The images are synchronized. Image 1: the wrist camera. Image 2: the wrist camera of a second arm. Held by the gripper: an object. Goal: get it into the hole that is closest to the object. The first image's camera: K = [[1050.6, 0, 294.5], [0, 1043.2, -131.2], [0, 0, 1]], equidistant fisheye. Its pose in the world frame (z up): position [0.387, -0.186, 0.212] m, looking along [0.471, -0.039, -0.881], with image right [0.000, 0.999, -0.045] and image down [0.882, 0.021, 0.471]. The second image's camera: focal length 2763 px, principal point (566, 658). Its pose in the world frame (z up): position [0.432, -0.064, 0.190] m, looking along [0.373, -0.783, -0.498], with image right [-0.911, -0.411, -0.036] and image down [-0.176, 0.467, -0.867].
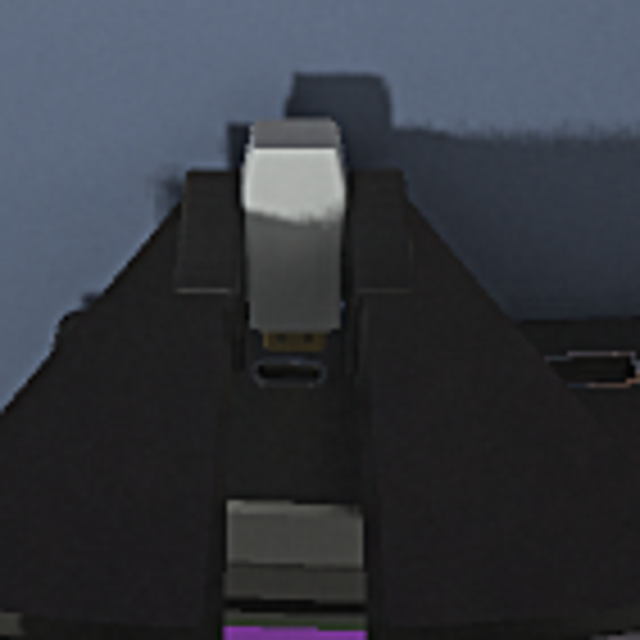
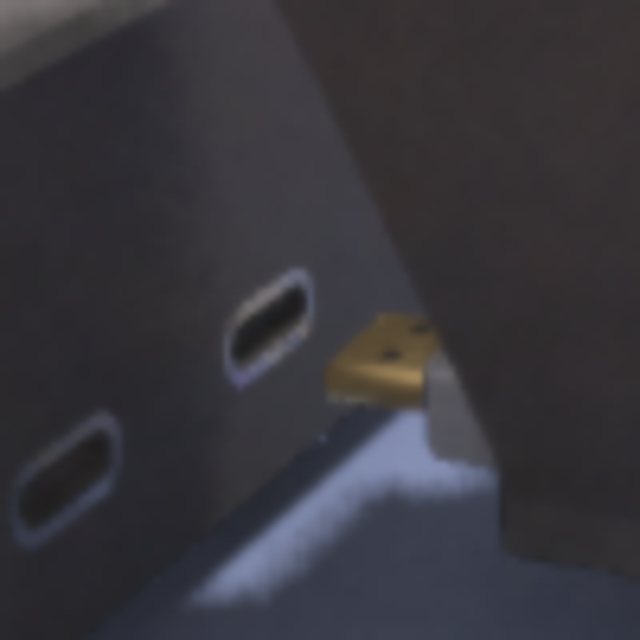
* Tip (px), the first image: (295, 344)
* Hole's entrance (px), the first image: (288, 372)
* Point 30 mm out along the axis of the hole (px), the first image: (287, 231)
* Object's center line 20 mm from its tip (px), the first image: (295, 249)
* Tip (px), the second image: (356, 354)
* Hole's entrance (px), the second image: (269, 326)
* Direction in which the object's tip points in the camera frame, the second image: [-0.91, -0.18, 0.37]
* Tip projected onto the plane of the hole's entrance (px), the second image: (262, 340)
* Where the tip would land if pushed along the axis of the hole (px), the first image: (295, 369)
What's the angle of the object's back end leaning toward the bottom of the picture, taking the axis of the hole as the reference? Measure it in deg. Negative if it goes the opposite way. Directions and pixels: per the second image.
0
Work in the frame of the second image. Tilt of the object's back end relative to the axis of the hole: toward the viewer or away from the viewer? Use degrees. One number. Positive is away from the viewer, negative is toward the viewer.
0
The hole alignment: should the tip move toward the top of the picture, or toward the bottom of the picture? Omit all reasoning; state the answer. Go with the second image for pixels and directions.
Up
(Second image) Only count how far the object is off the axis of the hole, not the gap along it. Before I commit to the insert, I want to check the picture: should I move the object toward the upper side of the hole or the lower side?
Move it toward the upper side in the picture.
